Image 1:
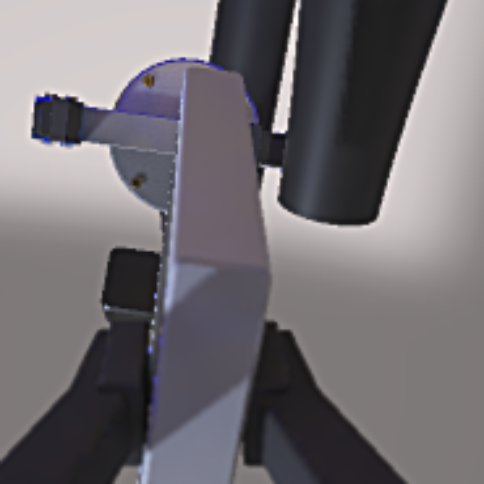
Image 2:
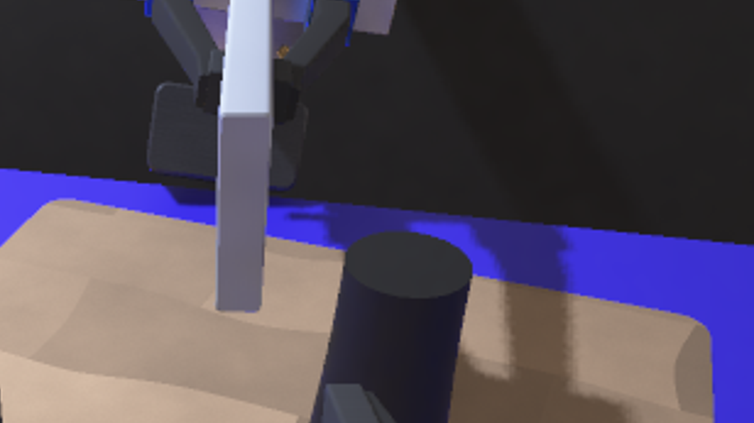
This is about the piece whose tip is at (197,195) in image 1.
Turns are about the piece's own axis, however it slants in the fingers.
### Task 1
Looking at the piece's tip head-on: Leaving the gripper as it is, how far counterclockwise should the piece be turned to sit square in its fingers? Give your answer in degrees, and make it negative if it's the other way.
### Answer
-8
